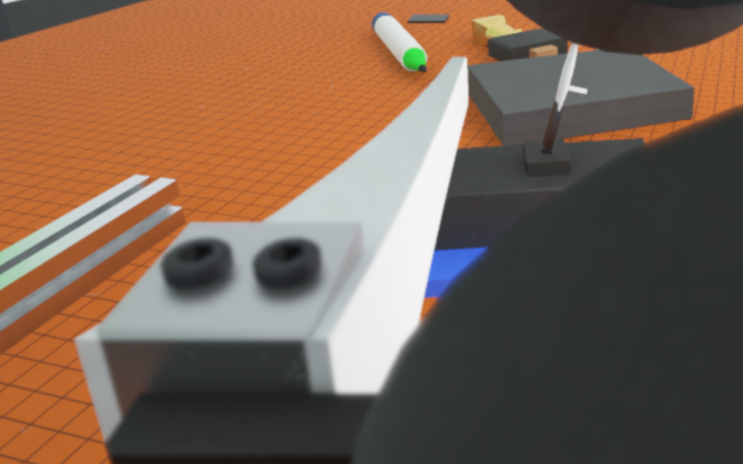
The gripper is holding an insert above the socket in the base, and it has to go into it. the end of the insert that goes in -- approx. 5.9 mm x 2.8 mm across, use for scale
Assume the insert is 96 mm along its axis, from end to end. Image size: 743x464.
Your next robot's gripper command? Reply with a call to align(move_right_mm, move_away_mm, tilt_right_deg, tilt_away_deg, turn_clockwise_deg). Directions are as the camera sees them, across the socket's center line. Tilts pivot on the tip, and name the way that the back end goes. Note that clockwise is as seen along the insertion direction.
align(-0.3, 3.2, -16, -9, 6)
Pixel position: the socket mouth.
[546, 150]
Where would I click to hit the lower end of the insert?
[546, 147]
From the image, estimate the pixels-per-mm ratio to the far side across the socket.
1.1
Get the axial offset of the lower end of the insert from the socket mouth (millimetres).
3 mm
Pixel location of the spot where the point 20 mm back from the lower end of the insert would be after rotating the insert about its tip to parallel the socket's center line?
[545, 97]
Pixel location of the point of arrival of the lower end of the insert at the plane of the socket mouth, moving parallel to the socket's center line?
[546, 154]
